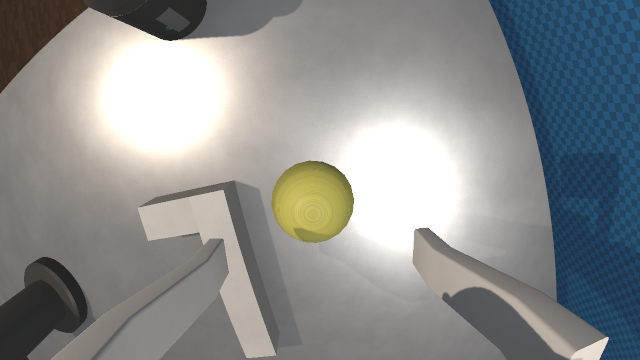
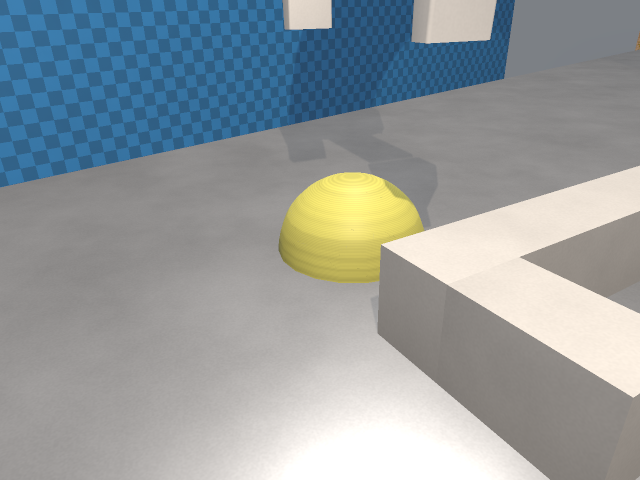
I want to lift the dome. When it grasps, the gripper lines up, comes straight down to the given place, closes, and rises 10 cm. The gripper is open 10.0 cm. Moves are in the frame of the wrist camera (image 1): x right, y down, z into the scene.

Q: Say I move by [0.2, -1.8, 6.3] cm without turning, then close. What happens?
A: It slips out of the fingers as they lift.

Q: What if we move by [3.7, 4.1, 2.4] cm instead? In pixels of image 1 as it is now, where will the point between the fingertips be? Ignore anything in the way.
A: [378, 306]

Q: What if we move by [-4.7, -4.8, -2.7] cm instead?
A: [213, 157]

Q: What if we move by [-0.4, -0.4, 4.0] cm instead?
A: [313, 233]
